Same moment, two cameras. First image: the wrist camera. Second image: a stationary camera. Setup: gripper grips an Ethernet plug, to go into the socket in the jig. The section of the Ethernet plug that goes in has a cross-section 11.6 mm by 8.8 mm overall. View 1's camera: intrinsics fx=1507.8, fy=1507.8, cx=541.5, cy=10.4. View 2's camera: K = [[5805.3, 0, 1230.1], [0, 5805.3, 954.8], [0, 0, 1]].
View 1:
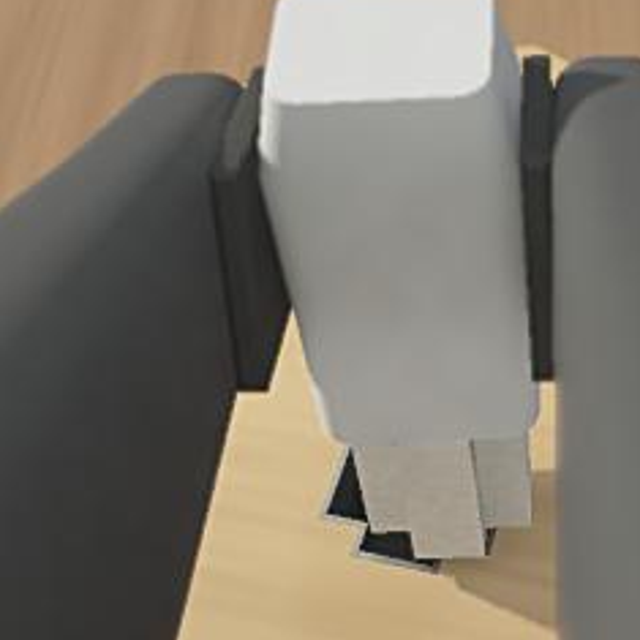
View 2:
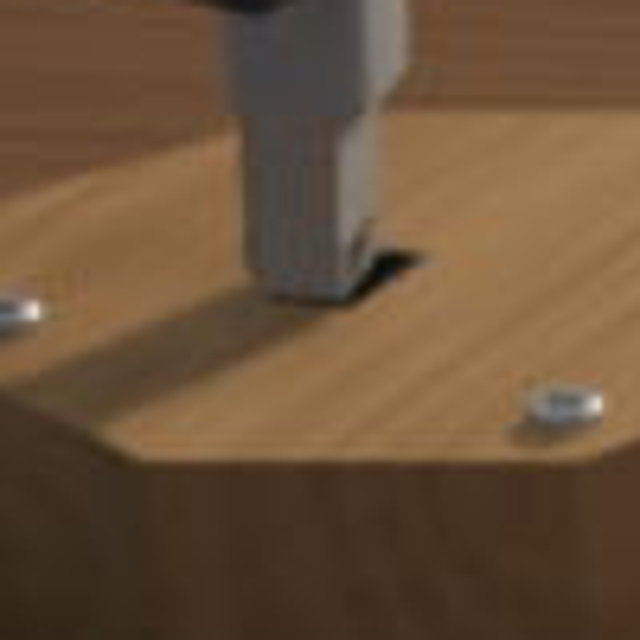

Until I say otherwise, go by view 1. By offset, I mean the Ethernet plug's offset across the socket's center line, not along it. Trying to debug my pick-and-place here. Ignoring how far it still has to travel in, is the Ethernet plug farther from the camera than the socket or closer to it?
Closer
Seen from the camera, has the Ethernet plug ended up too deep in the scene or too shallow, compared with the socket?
Too shallow
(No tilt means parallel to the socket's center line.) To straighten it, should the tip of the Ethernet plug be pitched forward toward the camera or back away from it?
The tip should be pitched back away from the camera.
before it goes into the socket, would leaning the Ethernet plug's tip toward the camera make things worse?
yes
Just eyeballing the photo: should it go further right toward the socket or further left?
It should go further left.
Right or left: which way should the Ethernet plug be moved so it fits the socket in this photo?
left
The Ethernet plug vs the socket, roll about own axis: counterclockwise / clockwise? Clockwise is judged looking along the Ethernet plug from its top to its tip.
Counterclockwise
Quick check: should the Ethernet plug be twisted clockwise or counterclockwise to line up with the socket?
clockwise
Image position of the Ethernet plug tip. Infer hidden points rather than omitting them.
x=452, y=490
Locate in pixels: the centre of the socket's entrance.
x=419, y=486
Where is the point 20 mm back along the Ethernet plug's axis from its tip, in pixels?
x=426, y=325
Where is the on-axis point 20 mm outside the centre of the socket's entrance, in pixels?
x=389, y=335
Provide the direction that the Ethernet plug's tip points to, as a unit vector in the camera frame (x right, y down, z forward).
[0.05, 0.75, 0.66]
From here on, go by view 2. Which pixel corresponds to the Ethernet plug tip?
x=322, y=272
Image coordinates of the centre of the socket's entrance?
x=346, y=276
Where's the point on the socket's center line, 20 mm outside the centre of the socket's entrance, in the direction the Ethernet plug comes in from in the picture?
x=327, y=34
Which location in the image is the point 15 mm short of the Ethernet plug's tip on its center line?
x=315, y=90
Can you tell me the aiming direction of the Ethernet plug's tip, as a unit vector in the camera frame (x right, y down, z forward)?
[-0.04, 0.88, 0.47]
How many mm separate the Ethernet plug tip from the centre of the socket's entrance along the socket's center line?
1.3 mm
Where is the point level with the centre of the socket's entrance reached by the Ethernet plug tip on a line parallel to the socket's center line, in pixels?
x=323, y=287
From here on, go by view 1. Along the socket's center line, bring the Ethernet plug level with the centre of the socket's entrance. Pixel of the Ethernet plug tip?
x=454, y=498
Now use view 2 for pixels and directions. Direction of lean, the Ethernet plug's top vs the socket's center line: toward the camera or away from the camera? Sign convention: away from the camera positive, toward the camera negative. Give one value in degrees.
0
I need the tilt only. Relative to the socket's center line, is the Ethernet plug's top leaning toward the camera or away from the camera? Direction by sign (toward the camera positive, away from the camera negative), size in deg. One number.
0
